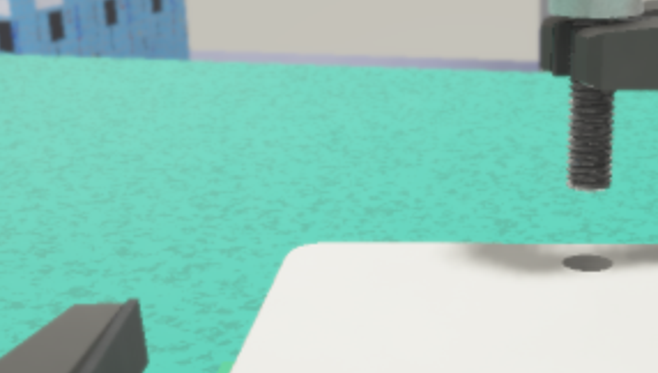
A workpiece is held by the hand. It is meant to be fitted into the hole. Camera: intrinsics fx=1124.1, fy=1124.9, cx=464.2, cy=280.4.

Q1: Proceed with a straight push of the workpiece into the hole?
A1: Yes. It's lined up and straight, so slide it straight in.
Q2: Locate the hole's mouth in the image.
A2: (587, 263)
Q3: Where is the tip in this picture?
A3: (588, 186)
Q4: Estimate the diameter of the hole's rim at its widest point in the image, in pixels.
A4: 51
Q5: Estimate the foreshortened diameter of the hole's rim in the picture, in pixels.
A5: 17
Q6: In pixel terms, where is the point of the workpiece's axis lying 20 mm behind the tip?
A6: (593, 68)
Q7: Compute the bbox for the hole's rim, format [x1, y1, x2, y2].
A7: [562, 254, 613, 271]
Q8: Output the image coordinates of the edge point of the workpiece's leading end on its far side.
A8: (588, 180)
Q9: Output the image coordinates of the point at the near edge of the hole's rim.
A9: (587, 271)
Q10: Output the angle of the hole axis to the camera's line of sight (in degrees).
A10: 71
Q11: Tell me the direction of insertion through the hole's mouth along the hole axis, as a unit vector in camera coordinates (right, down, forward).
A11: [0.00, 0.94, 0.35]
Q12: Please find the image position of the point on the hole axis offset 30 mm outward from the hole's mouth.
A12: (594, 92)
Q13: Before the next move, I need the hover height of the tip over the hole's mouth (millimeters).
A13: 13.9
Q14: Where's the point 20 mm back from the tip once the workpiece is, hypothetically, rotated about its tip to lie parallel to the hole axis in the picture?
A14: (593, 68)
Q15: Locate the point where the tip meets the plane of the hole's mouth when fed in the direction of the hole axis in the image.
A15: (585, 262)
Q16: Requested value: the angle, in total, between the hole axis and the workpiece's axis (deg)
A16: 0
